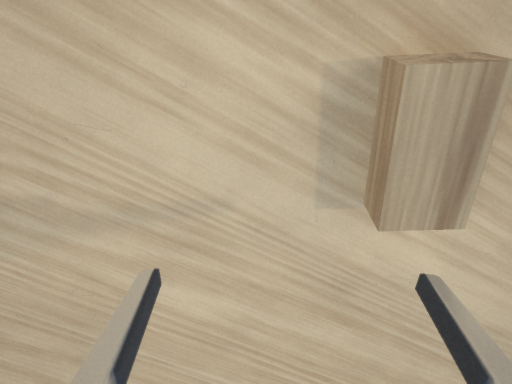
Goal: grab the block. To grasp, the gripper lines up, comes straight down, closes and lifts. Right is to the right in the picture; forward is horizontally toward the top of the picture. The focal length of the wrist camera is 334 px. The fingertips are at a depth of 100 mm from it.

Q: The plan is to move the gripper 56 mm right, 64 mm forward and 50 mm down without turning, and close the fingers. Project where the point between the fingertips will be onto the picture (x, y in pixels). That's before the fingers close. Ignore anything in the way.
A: [451, 29]

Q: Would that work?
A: No.

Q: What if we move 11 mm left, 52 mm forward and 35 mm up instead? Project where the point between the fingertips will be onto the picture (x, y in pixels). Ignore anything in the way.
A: [245, 175]

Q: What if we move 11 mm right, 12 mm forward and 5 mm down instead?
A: [325, 237]

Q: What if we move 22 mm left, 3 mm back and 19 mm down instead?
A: [220, 247]

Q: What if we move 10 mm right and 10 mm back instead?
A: [317, 301]

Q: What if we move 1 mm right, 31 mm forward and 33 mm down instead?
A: [288, 142]

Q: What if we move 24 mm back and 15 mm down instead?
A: [282, 298]
